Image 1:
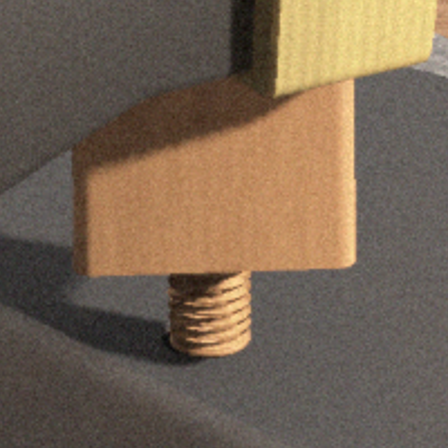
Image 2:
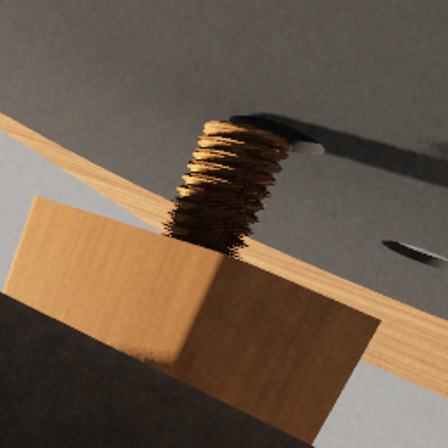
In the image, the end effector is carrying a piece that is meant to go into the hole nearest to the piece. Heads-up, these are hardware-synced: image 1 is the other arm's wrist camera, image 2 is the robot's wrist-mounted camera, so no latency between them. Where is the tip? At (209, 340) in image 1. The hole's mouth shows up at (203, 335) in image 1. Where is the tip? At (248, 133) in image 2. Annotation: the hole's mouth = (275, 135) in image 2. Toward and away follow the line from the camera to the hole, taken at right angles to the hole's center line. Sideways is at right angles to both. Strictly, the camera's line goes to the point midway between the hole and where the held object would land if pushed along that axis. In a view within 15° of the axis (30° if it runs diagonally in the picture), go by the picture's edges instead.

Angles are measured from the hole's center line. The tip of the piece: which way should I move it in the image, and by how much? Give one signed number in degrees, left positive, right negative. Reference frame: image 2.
-5.3°
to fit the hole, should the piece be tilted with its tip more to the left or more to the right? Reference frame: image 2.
right
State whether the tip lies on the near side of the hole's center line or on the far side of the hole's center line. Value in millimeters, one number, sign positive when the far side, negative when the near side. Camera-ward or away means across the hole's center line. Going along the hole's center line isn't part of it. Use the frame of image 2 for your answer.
-3
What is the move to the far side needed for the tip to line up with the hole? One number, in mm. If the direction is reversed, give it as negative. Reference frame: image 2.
3
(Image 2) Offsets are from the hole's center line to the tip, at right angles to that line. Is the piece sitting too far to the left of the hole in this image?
Yes
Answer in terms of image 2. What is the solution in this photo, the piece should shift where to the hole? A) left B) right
B
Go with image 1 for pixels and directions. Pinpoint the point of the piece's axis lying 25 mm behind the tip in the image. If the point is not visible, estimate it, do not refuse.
(207, 140)
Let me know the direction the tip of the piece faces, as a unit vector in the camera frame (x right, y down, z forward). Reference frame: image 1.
[0.04, 0.88, 0.48]
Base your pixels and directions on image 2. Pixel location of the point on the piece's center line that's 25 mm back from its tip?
(164, 324)
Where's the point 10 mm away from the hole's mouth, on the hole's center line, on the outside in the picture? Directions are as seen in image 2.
(233, 208)
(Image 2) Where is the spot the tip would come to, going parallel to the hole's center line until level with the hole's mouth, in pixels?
(255, 121)
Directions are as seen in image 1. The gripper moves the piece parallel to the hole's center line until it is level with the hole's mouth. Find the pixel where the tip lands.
(208, 351)
